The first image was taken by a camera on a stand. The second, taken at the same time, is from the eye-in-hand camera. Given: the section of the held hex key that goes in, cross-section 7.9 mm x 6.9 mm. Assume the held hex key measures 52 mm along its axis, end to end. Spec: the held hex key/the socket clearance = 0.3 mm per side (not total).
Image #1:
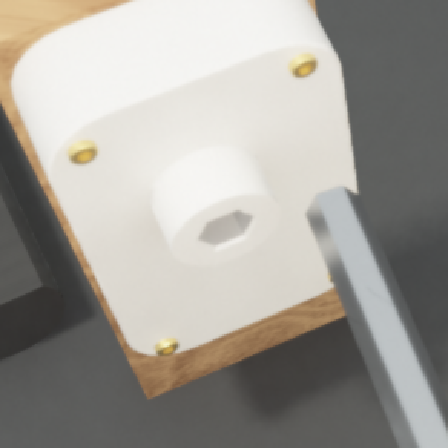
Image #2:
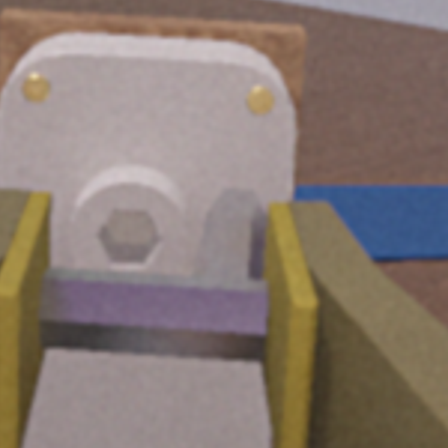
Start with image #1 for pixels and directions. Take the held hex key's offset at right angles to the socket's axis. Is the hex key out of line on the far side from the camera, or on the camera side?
On the camera side, 4.5 mm.
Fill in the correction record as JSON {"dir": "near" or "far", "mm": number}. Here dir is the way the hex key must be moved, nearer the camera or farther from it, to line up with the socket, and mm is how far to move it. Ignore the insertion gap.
{"dir": "far", "mm": 4.5}
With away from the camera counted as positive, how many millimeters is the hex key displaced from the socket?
-4.5 mm
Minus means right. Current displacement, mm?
-14.7 mm
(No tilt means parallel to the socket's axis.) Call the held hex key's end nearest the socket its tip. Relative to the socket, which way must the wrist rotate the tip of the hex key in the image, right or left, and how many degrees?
Left, 4 degrees
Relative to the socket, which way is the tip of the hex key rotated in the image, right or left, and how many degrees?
Right, 4 degrees
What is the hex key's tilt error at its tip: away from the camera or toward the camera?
The tip is off by 6° away from the camera.
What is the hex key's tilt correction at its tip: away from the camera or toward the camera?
The tip needs 6° toward the camera.
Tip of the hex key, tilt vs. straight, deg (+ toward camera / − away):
-6°
